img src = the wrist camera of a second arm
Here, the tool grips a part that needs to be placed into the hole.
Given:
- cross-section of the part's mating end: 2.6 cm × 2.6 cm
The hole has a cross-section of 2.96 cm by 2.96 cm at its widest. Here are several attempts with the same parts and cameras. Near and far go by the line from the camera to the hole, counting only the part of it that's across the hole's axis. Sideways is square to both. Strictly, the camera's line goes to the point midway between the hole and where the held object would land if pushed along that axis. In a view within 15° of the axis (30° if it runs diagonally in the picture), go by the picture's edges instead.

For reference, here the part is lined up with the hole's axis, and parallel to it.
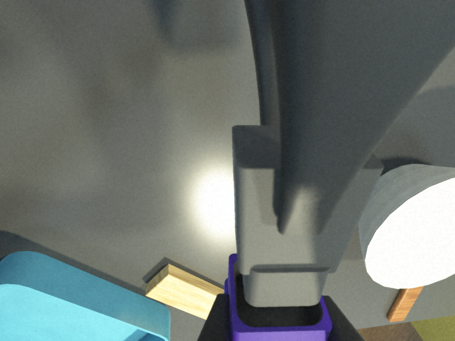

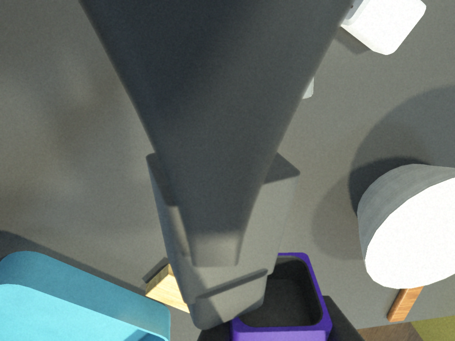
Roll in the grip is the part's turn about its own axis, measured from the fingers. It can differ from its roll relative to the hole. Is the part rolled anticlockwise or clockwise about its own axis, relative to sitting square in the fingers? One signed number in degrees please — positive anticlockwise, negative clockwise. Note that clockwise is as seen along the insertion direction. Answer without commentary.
22

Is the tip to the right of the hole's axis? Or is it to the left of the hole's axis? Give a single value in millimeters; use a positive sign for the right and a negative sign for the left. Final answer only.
-20.8

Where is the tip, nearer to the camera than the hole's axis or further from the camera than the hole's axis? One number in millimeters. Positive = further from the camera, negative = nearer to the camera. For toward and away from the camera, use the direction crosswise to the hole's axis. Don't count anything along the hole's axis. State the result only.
-5.5

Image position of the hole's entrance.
[275, 287]

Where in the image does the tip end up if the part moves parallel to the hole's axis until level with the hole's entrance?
[218, 292]

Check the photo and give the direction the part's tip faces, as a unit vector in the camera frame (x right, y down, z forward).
[-0.03, 0.84, 0.54]

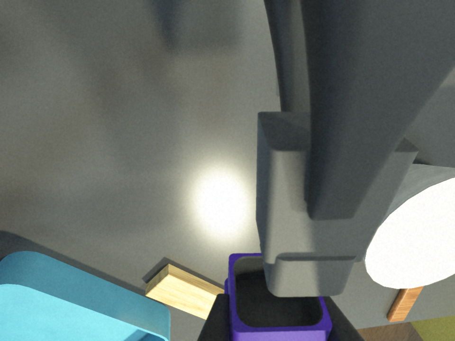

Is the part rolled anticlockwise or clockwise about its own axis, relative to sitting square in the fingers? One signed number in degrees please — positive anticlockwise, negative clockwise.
0

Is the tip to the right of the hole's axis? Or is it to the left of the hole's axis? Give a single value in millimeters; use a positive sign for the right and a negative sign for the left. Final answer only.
6.7

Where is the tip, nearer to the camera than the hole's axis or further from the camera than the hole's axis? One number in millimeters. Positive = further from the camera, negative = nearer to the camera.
3.2

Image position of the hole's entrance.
[275, 287]

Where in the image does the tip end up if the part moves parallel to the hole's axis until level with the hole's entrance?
[293, 285]

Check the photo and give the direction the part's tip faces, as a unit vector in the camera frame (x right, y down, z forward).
[-0.03, 0.85, 0.53]

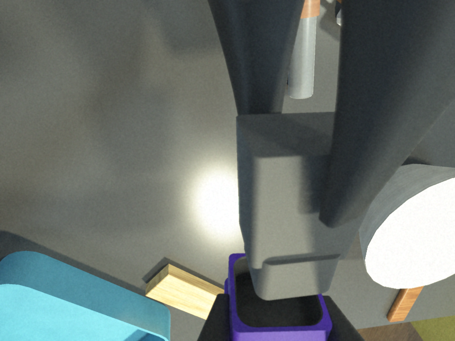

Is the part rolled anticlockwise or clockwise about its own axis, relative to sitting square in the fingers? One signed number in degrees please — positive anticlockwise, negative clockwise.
-20

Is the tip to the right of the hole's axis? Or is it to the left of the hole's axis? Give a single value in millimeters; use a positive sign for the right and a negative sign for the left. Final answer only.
1.8

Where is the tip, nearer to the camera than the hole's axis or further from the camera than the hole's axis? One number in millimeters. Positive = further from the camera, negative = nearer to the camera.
1.4

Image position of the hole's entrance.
[275, 287]

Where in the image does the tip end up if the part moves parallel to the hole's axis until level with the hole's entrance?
[280, 285]

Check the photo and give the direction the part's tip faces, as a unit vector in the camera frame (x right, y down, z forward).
[-0.02, 0.84, 0.54]

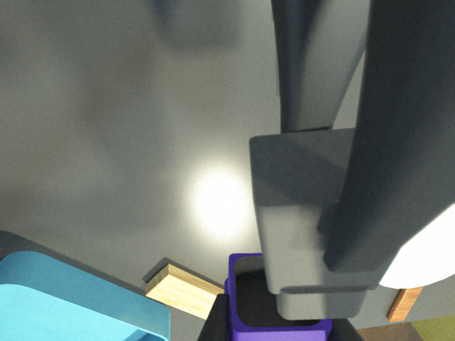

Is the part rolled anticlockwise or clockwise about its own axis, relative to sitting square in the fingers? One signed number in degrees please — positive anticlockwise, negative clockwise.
-10

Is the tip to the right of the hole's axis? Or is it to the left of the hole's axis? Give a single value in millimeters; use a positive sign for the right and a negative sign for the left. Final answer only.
12.1

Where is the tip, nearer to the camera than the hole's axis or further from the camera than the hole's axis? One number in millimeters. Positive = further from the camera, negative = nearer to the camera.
-1.1

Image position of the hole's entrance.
[275, 287]

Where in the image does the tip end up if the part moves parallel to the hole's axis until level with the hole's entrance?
[306, 300]

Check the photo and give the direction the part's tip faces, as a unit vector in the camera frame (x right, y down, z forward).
[0.11, 0.76, 0.65]

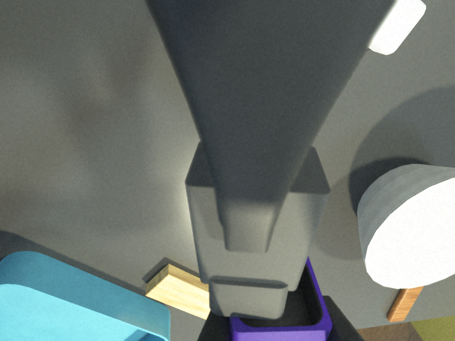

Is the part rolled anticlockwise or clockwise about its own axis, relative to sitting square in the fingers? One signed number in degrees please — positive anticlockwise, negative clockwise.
0

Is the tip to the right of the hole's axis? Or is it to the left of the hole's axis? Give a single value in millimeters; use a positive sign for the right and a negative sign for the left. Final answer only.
-10.6

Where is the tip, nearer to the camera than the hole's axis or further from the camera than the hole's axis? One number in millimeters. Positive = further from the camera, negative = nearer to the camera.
-3.1

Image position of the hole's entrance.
[275, 287]

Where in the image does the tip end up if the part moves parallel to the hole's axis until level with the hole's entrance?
[246, 288]

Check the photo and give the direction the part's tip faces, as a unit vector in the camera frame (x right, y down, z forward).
[-0.02, 0.84, 0.54]

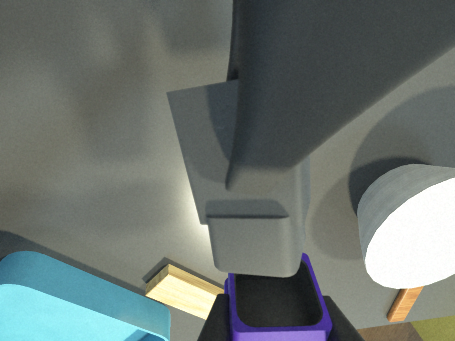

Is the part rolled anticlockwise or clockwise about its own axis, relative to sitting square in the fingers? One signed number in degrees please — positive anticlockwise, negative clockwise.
-15

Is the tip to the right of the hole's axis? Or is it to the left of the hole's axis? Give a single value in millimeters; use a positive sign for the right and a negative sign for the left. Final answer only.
-6.0

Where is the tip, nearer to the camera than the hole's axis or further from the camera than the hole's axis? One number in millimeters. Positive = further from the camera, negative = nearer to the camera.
-5.7

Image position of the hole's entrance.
[275, 287]

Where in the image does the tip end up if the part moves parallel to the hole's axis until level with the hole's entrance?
[257, 296]

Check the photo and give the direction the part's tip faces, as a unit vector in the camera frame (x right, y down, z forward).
[0.14, 0.96, 0.23]

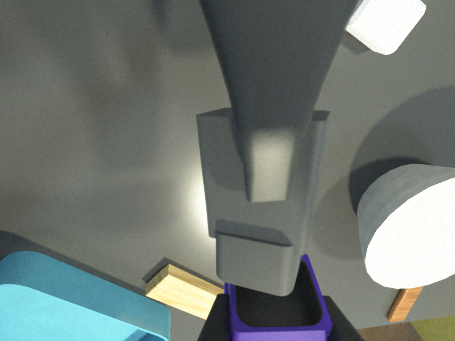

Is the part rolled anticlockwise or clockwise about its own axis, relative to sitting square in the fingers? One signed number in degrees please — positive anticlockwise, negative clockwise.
-24

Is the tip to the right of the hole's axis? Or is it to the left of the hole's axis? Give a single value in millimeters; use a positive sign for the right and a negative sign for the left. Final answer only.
-6.2

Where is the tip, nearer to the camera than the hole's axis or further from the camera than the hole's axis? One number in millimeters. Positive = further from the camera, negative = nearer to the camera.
-2.2

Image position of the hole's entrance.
[275, 287]

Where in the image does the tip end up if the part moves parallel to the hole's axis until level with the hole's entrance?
[257, 288]

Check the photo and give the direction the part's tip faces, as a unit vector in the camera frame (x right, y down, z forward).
[0.00, 0.95, 0.30]
